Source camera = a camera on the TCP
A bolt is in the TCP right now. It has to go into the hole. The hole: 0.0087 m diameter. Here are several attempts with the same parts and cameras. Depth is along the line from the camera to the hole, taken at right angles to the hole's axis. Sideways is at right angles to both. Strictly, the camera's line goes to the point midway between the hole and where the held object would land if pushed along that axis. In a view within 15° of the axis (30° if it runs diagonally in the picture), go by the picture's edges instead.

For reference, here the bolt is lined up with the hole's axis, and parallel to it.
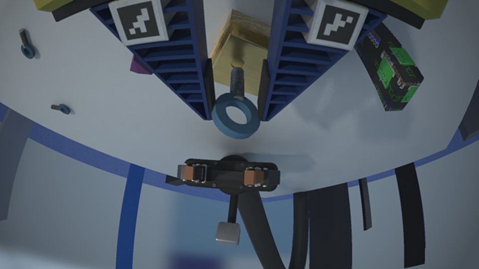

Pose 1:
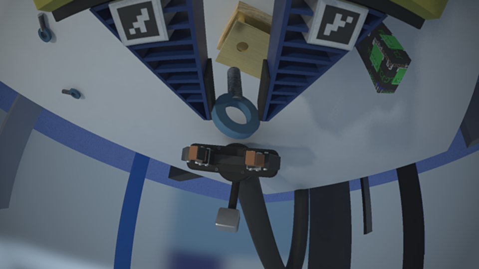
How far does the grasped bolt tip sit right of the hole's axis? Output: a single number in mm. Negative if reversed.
-4.2
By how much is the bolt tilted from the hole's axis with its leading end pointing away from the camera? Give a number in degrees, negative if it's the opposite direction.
0
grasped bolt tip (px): [233, 71]
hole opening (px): [242, 47]

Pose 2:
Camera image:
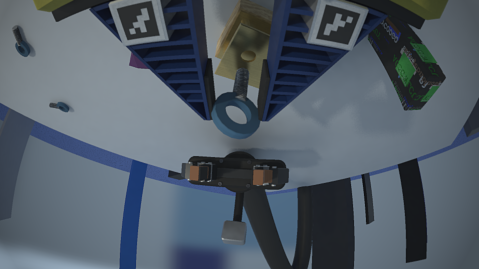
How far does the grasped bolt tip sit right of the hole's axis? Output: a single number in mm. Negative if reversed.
-3.5
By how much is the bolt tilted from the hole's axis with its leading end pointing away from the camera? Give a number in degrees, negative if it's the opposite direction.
4
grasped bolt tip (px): [242, 72]
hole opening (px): [248, 56]

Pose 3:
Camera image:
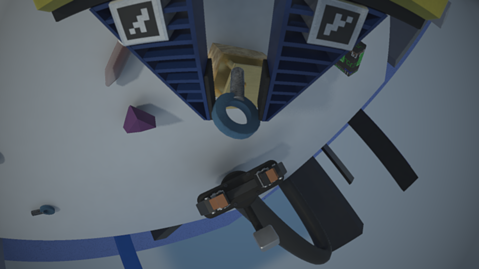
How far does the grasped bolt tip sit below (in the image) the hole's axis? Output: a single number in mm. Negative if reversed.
-5.3
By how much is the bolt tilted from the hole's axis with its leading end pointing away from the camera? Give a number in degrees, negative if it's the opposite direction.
14
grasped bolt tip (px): [237, 71]
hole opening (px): [241, 86]

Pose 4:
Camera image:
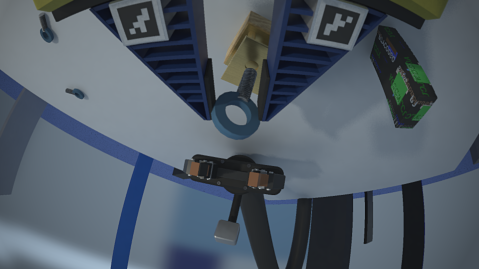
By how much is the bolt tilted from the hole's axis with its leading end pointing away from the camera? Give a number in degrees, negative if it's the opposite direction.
-1
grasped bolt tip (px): [250, 72]
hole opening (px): [251, 66]

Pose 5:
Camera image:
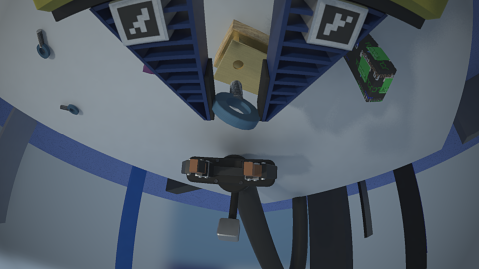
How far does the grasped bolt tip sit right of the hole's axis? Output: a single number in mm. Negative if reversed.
-1.2
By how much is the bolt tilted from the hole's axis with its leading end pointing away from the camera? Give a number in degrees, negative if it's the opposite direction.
20
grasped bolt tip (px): [235, 85]
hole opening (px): [238, 64]

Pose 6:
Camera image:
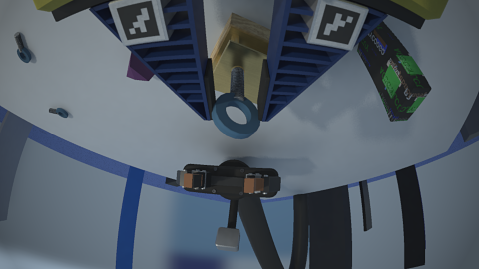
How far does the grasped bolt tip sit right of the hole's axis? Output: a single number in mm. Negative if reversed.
0.0
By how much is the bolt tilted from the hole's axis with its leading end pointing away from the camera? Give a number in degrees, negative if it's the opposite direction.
0
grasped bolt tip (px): [237, 71]
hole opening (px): [237, 71]

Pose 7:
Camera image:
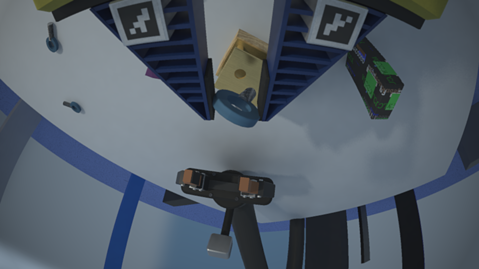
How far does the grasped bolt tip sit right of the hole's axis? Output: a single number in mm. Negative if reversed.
8.1
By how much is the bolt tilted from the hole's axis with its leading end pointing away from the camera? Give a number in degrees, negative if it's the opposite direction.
23
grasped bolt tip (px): [250, 93]
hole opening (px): [240, 74]
